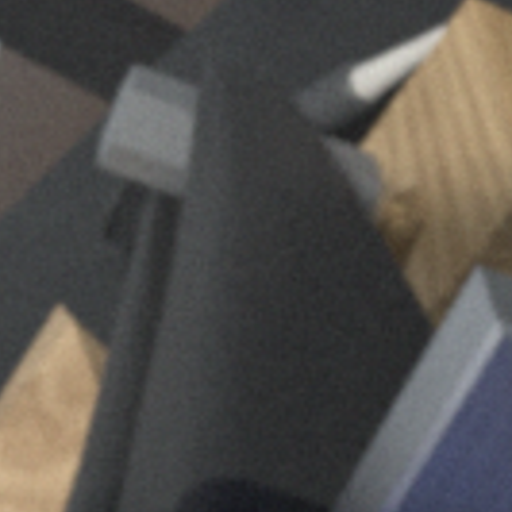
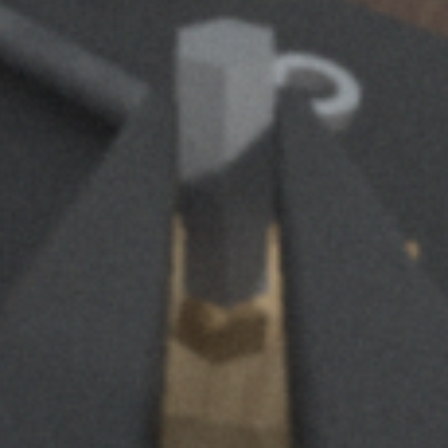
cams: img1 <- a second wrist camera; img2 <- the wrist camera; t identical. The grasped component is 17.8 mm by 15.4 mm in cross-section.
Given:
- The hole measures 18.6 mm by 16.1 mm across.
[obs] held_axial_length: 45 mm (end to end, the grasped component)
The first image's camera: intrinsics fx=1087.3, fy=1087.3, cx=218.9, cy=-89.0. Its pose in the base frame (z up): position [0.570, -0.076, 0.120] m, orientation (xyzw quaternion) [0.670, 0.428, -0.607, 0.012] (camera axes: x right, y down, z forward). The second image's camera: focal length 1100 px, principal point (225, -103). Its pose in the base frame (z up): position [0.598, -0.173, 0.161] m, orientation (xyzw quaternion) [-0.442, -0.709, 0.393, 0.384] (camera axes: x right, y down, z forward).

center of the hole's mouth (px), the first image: (394, 237)
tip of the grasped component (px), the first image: (359, 204)
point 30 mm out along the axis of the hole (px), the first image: (236, 176)
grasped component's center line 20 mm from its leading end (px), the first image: (253, 165)
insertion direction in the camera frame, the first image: [0.90, 0.39, 0.21]
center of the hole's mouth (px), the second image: (220, 325)
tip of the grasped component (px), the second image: (225, 276)
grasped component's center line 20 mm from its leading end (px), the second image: (225, 176)
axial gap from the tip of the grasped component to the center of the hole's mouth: 6 mm
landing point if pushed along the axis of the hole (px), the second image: (223, 303)
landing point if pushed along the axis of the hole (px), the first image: (389, 216)

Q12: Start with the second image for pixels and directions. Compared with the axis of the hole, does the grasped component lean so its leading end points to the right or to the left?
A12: right

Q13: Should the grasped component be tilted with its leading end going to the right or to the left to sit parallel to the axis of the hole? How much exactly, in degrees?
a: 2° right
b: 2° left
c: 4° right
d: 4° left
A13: d

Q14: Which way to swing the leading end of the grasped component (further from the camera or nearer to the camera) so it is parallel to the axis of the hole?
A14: further

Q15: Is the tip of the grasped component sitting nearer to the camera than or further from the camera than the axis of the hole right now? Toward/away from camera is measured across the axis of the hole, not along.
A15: further

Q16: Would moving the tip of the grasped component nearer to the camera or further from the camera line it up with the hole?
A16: nearer
